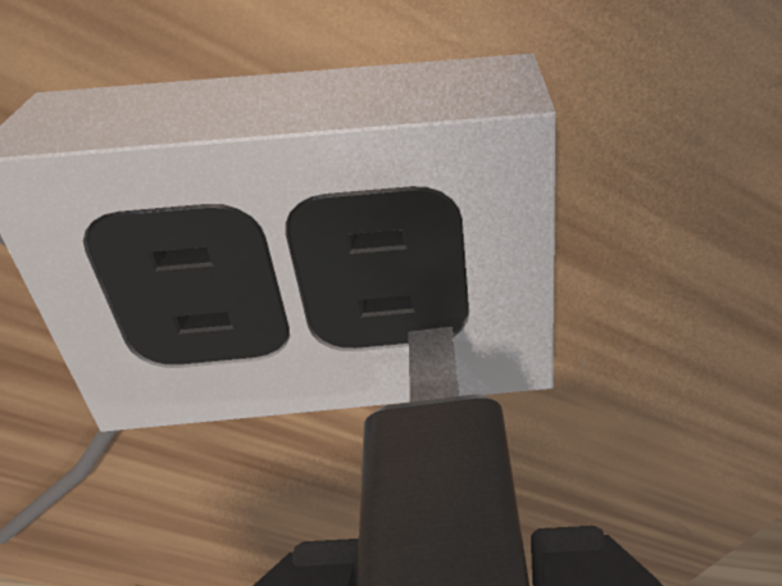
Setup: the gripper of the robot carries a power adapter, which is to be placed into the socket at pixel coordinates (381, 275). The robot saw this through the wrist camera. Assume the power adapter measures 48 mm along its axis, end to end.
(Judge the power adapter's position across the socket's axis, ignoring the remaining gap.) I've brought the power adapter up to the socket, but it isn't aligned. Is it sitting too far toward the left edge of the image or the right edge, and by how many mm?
The right edge, 7.9 mm
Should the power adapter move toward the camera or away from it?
toward
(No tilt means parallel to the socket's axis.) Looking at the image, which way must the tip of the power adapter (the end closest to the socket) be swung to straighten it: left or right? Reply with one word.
right
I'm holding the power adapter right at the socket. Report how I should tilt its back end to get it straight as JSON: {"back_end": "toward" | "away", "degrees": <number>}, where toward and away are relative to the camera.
{"back_end": "toward", "degrees": 2}
